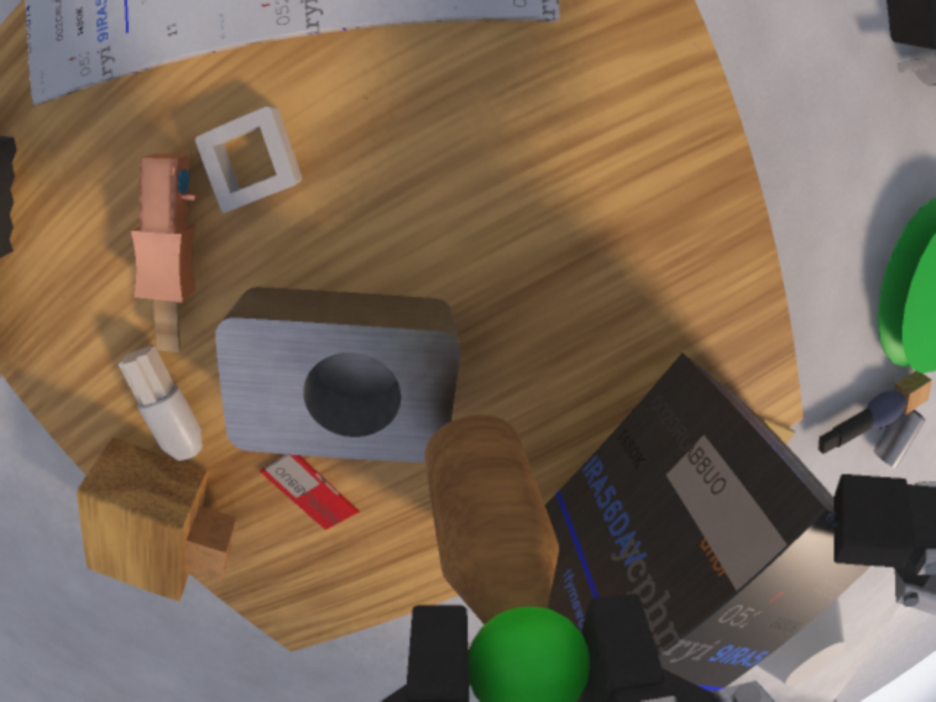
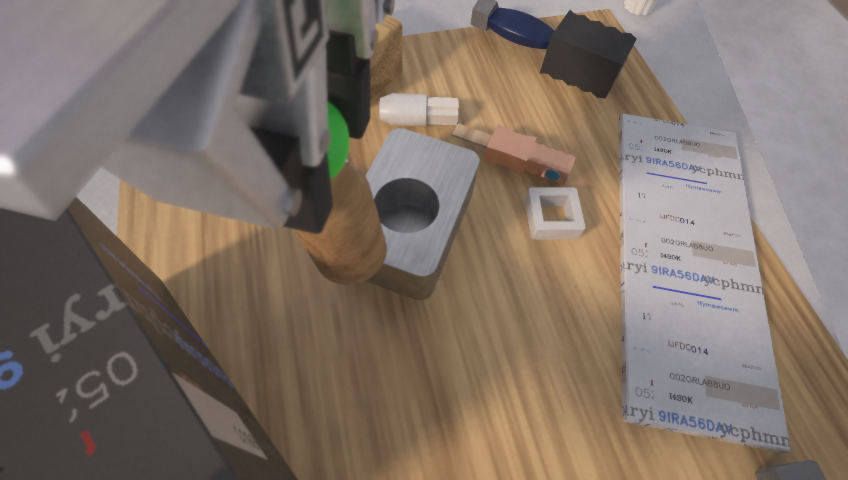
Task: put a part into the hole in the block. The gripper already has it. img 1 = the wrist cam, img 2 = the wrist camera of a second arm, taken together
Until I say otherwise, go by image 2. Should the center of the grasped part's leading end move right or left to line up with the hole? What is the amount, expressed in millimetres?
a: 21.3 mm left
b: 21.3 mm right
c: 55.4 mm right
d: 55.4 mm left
b
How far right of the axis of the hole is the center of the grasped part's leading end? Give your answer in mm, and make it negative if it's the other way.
-21.3
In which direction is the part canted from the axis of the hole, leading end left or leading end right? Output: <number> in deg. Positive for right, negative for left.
6
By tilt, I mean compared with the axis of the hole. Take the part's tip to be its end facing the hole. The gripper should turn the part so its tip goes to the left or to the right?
So the tip goes to the left.
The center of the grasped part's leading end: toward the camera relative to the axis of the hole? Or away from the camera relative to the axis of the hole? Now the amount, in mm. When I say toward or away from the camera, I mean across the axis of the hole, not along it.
toward, 24.5 mm
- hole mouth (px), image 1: (351, 396)
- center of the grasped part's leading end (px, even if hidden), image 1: (472, 451)
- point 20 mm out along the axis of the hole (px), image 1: (345, 442)
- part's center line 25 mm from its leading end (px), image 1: (492, 526)
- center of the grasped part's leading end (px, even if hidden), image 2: (351, 251)
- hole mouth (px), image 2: (406, 204)
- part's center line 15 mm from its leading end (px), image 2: (341, 230)
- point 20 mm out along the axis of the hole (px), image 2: (406, 173)
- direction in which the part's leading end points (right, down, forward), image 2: [0.05, 0.47, 0.88]
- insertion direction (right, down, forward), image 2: [-0.05, 0.50, 0.87]
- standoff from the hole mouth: 10.6 mm
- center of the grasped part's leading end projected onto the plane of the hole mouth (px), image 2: (353, 265)
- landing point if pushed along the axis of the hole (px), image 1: (468, 428)
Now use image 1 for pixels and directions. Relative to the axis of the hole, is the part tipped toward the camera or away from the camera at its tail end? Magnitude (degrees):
away, 5 deg
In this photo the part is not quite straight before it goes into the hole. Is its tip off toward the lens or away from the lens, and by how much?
Toward the lens, 5°
